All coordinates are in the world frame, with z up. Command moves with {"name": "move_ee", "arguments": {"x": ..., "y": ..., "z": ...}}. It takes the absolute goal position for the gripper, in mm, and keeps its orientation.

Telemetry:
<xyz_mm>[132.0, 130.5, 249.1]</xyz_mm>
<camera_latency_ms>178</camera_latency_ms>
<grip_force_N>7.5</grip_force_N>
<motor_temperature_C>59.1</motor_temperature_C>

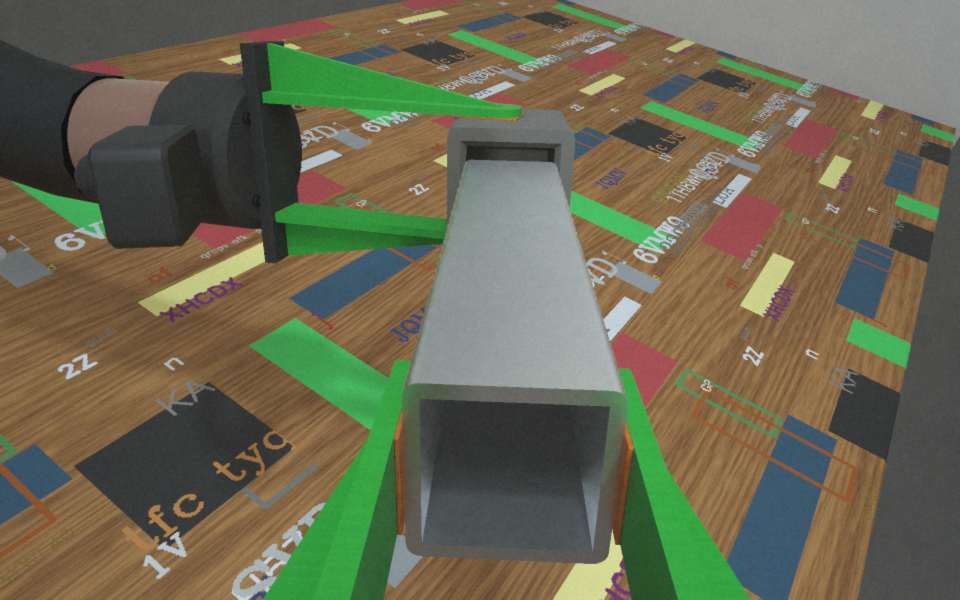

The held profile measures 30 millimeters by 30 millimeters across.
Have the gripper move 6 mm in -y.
{"name": "move_ee", "arguments": {"x": 132.0, "y": 124.5, "z": 249.1}}
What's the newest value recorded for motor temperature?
59.1 C
